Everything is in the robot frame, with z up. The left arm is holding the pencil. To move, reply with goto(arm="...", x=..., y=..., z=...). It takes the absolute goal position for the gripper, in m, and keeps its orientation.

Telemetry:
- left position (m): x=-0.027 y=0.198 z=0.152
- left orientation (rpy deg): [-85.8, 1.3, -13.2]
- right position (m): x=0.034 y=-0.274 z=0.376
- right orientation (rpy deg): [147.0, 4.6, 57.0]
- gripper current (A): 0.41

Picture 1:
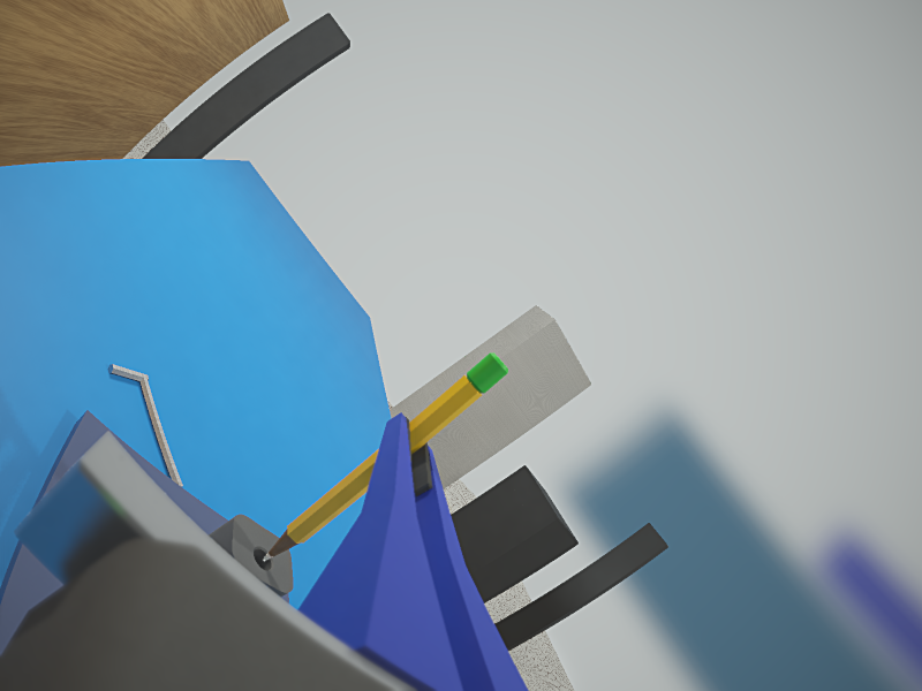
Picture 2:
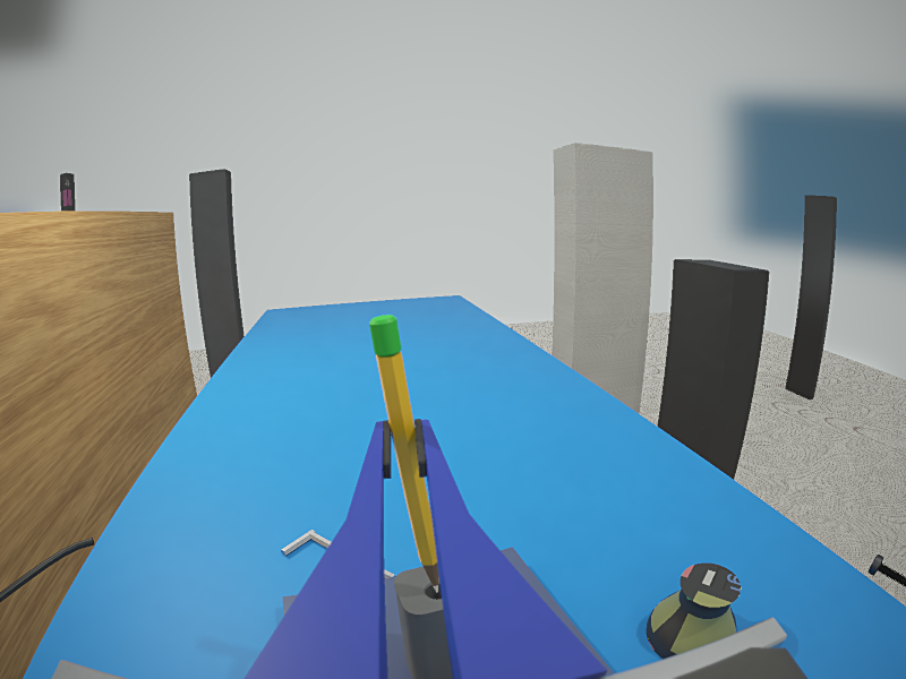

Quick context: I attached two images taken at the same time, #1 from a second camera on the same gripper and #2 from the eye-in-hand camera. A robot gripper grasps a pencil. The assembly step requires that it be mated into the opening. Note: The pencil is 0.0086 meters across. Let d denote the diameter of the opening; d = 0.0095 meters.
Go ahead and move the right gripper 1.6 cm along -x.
goto(arm="right", x=0.018, y=-0.274, z=0.376)
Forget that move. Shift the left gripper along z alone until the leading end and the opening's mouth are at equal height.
goto(arm="left", x=-0.027, y=0.198, z=0.152)
